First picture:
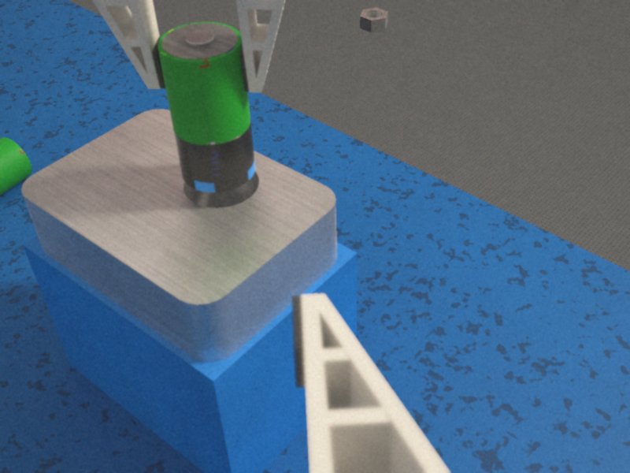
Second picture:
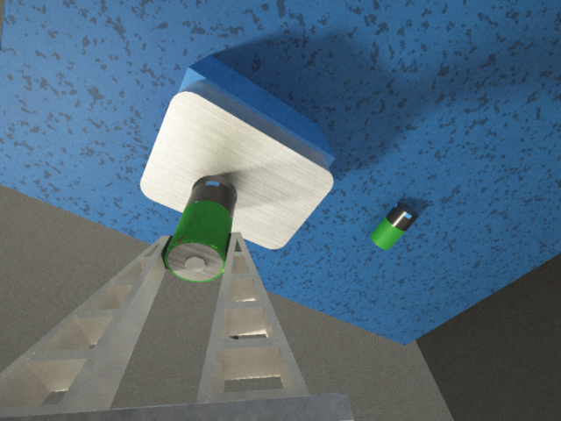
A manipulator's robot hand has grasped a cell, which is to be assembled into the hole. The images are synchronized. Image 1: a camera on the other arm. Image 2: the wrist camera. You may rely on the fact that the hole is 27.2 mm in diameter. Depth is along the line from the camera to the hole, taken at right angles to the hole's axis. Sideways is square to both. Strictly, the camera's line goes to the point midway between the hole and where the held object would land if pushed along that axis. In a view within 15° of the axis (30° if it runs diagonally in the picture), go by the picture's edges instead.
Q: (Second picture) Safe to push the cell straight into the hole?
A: Yes. It's lined up and straight, so slide it straight in.
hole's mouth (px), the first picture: (221, 183)
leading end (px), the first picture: (218, 170)
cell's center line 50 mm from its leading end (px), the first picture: (200, 40)
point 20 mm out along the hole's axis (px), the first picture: (214, 137)
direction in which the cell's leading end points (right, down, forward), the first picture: [0.02, 0.74, 0.67]
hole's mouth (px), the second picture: (214, 195)
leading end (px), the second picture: (213, 200)
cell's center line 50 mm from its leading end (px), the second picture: (195, 262)
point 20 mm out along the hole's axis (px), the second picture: (209, 214)
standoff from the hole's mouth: 6 mm
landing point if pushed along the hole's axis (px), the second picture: (214, 195)
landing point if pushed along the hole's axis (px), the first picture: (220, 183)

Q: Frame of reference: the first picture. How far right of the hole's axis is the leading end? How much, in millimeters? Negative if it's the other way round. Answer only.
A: 0
